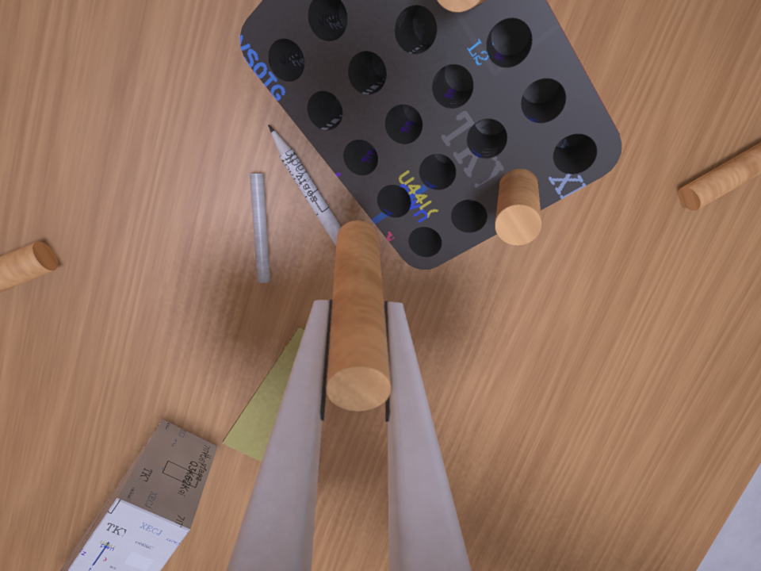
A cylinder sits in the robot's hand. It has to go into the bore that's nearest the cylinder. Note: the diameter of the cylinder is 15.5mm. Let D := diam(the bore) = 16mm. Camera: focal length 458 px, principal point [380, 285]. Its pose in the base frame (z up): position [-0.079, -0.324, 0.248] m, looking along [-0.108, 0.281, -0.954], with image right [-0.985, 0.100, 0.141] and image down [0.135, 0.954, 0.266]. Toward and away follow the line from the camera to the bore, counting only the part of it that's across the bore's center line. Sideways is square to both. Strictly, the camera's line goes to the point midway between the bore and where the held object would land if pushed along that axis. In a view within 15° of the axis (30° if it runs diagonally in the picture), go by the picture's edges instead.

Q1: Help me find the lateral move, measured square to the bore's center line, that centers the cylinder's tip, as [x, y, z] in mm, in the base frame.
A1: [-3.1, 3.5, 0.4]

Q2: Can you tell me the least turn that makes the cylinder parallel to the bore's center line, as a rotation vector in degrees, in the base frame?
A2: [3, 16, -6]

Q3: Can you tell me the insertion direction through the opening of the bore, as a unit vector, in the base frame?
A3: [-0.40, -0.25, -0.88]

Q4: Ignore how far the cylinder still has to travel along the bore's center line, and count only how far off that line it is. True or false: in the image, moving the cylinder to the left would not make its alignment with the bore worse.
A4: False

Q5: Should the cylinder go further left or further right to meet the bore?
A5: right

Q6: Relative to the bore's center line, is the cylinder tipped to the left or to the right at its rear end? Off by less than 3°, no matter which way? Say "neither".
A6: right

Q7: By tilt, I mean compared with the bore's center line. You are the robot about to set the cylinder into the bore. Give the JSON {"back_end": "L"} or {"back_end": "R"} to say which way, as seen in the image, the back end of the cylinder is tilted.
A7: {"back_end": "R"}

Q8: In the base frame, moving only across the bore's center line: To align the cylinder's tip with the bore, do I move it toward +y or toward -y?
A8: +y

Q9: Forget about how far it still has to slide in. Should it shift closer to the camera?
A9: No

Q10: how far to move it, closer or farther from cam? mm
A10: farther, 0.9 mm

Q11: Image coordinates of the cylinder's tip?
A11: [357, 239]

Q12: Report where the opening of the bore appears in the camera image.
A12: [393, 201]

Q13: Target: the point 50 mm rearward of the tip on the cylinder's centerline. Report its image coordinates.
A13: [358, 326]

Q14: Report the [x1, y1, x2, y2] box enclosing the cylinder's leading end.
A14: [336, 220, 378, 257]

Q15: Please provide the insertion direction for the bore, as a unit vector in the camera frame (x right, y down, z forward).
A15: [0.25, -0.53, 0.81]

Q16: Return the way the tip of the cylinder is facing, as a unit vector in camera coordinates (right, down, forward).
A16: [-0.04, -0.57, 0.82]

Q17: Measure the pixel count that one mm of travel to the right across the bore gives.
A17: 2.2

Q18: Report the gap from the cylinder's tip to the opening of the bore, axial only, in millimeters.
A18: 45.0 mm

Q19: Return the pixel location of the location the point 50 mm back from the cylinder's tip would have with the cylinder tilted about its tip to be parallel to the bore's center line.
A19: [306, 318]

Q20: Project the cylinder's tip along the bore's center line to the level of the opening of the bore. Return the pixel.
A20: [386, 194]
